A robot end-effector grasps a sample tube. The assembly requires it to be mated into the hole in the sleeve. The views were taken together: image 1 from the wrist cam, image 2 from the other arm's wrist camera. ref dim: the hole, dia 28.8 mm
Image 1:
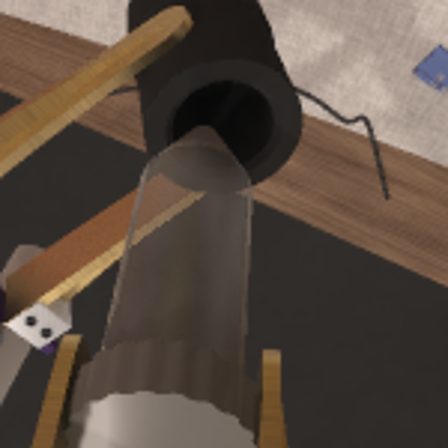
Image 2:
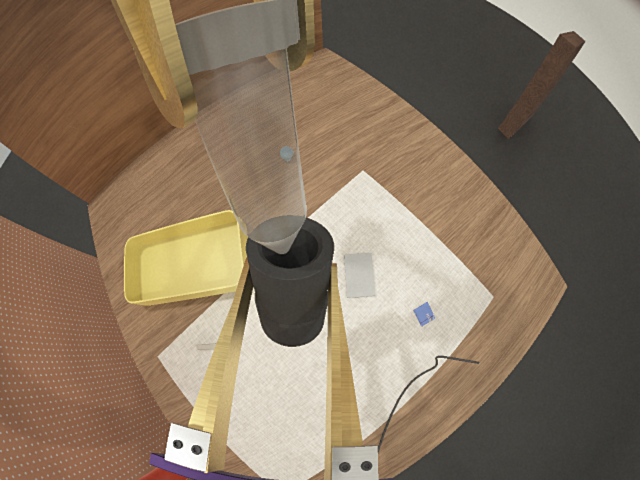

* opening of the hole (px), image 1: [224, 130]
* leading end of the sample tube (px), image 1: [204, 136]
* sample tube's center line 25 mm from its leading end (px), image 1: [195, 191]
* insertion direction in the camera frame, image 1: [-0.19, -0.67, 0.72]
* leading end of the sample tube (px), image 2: [282, 247]
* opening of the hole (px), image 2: [290, 243]
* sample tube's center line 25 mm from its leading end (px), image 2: [272, 214]
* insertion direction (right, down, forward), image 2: [-0.07, 0.70, 0.71]
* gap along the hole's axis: 1.8 mm
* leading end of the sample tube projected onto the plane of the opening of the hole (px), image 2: [282, 250]
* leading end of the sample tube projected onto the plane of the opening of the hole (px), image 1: [203, 132]
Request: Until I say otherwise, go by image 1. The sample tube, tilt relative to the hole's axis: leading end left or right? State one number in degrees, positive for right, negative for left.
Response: 12
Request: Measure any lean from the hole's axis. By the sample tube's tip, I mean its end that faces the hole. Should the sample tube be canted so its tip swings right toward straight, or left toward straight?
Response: Left
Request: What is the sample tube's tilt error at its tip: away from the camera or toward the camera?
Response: The tip is off by 2° away from the camera.
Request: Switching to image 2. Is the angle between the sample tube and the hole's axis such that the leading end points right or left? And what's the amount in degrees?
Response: 8° right
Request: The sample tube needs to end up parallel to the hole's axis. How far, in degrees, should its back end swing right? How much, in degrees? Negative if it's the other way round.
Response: 8
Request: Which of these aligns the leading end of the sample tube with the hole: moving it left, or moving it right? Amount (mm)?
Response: 3.8 mm right
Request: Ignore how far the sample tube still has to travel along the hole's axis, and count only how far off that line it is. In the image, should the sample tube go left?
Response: No
